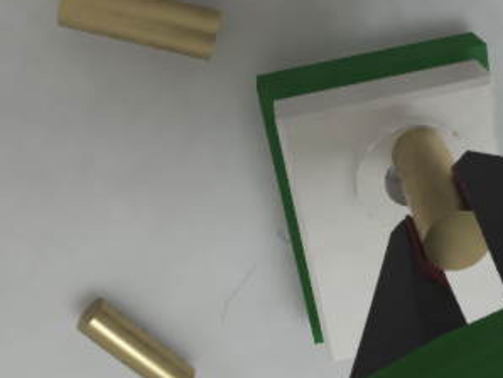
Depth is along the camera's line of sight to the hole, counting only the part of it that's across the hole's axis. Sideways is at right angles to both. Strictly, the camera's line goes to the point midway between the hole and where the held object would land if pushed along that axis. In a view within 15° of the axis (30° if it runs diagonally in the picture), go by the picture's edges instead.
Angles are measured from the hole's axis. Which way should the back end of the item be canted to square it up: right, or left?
It should be canted right.
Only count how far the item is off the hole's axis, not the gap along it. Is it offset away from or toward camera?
Toward
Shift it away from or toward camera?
Away
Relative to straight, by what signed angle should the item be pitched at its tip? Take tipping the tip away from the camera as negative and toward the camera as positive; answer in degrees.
+2°
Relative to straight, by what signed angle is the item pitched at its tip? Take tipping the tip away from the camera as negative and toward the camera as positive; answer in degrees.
-2°
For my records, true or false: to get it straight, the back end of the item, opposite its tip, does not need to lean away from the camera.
False
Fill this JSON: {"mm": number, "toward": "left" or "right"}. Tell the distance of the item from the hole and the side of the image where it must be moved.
{"mm": 3.6, "toward": "left"}
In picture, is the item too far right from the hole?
Yes
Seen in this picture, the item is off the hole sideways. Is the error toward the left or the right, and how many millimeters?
Toward the right, 3.6 mm
